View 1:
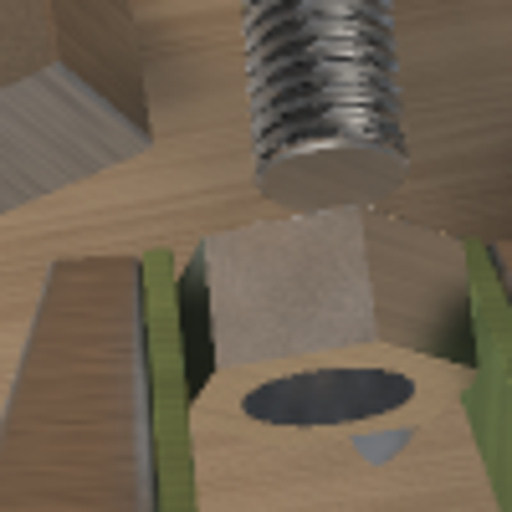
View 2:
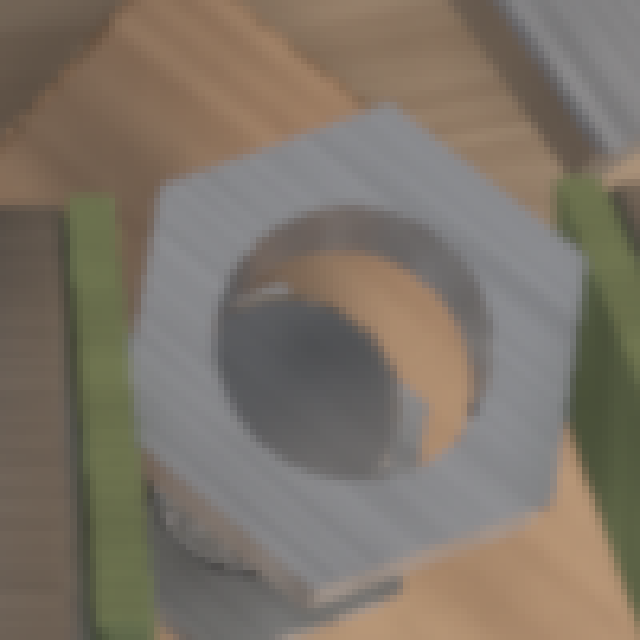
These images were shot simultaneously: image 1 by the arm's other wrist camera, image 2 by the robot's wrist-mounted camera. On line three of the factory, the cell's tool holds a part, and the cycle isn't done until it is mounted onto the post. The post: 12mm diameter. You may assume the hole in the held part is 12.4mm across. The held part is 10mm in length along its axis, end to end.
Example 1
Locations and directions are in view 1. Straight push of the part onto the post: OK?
Not yet. Move the part 2 mm right. Then slide it straight on.
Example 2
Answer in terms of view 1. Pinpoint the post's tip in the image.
(332, 180)
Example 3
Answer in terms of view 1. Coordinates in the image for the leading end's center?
(312, 266)
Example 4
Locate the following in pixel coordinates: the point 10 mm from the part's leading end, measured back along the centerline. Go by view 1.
(328, 395)
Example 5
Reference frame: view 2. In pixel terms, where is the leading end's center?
(339, 378)
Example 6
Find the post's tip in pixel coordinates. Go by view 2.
(285, 407)
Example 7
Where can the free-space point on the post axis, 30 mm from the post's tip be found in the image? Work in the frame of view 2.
(343, 303)
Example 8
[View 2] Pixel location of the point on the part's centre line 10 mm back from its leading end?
(353, 342)
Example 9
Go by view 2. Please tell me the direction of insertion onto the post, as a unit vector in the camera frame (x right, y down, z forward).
[0.01, 0.26, 0.97]
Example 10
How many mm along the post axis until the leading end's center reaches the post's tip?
7 mm
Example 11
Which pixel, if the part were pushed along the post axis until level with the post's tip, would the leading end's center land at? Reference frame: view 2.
(326, 398)
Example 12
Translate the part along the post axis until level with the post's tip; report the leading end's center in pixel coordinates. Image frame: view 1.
(304, 183)
